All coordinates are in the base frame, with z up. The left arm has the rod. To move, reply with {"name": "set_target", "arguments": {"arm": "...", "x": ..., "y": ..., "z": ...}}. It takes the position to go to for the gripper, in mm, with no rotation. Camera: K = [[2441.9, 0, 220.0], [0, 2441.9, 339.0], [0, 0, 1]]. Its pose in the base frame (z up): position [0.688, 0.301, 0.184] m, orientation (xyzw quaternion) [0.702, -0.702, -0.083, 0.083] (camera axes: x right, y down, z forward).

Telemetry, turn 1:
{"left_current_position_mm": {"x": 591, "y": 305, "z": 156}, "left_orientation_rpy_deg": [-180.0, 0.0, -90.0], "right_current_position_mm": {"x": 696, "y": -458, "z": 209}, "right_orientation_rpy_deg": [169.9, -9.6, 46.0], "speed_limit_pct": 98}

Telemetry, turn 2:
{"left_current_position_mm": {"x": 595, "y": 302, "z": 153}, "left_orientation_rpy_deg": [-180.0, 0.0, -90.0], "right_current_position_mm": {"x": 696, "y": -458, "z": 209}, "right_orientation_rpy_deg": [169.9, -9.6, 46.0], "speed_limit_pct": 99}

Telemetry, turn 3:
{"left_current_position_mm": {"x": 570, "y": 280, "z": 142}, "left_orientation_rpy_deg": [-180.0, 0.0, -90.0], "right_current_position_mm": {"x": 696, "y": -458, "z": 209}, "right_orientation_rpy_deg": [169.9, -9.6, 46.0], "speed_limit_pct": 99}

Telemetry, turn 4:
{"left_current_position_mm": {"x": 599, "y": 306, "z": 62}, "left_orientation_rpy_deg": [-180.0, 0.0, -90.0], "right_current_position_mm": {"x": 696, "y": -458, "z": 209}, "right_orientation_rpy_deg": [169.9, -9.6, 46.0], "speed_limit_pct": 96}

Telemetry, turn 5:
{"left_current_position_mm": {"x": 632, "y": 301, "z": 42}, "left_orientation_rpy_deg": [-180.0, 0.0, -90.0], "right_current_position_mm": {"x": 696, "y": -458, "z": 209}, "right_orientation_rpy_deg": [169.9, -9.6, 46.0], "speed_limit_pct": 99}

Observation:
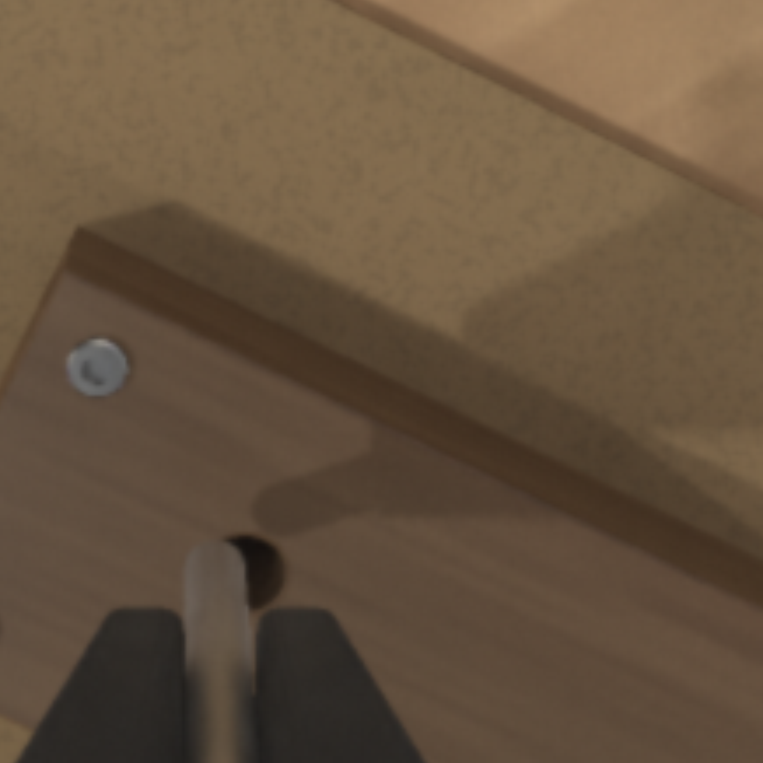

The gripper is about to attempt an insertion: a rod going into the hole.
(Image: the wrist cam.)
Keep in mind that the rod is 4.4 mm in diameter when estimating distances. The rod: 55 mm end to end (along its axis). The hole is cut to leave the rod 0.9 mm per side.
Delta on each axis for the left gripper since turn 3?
{"x": 62, "y": 21, "z": -100}
